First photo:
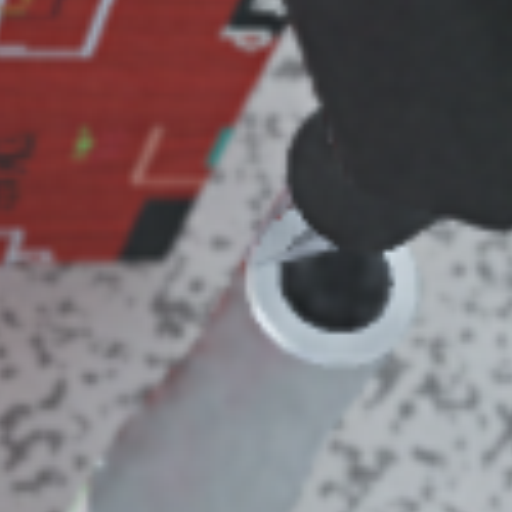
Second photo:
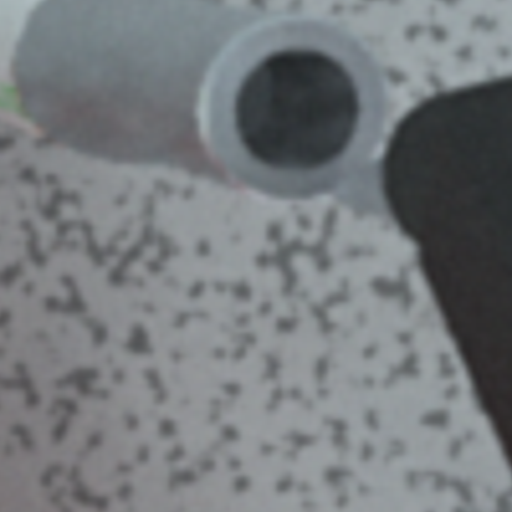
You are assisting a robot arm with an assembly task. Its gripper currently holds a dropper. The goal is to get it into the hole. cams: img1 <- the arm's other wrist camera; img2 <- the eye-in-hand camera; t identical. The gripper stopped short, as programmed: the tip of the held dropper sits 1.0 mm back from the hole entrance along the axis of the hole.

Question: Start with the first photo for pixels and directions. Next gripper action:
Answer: Swing the dropper's tail end 8 degrees left and 6 degrees up in the image, pivoting on its leading end. Shift the dropper 5.6 mm right. Then push it straight in.

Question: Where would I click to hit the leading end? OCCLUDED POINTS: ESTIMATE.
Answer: (253, 258)

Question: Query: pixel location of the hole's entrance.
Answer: (336, 278)

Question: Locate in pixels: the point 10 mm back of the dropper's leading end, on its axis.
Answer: (313, 212)

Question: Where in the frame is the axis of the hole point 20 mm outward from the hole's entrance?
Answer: (427, 143)

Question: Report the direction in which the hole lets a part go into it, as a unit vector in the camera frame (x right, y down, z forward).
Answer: [-0.40, 0.49, 0.77]

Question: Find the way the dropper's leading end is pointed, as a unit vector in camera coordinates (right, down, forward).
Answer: [-0.53, 0.37, 0.76]

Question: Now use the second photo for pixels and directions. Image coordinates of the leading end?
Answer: (344, 194)

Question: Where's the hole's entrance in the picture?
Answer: (297, 110)

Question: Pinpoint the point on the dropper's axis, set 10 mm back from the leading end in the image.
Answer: (412, 184)

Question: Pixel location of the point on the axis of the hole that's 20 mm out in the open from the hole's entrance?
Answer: (429, 142)

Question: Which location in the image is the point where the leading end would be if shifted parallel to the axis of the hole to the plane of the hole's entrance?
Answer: (338, 192)

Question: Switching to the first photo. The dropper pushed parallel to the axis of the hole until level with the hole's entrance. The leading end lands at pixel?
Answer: (249, 264)
